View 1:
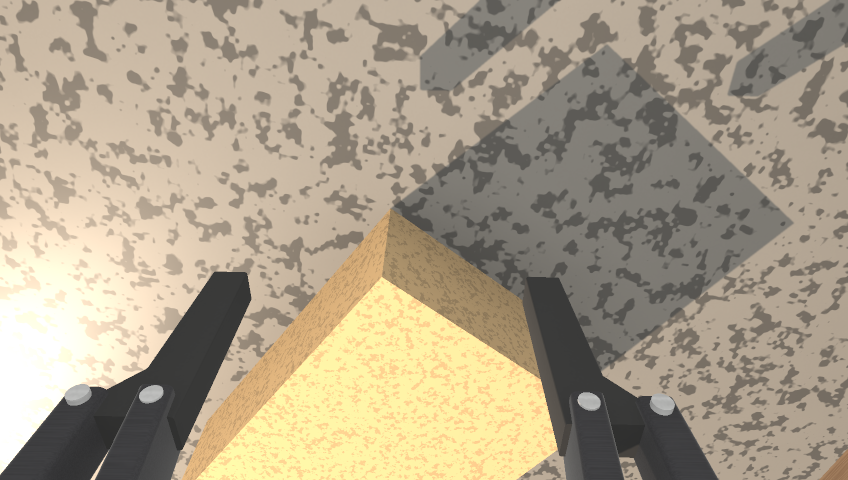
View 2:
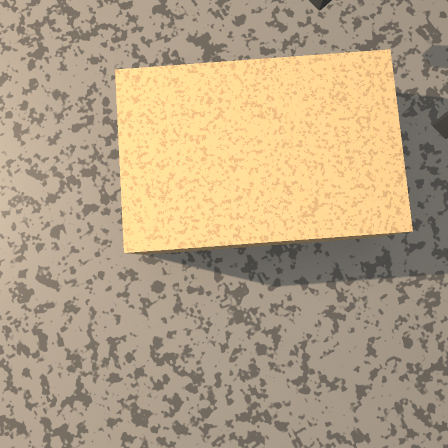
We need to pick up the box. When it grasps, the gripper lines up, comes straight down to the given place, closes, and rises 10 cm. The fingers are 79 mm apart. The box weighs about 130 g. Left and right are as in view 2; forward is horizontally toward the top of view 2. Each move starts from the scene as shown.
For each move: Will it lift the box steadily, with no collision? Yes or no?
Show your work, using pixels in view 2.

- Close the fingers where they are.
Open fingertips: (326, 5) and (438, 118)
Their height above the table: 40 mm
Way in: clear.
The fingers overlap it by 2 mm from their tips.
They only catch its edge, so the first finger pushes it aside.
Answer: No

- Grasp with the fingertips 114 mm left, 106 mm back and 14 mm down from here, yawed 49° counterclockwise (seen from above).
Open fingertips: (73, 277) and (230, 275)
Their height above the table: 26 mm
Way in: clear.
Between the pads: nothing. They close 7 mm to the side of it.
Answer: No
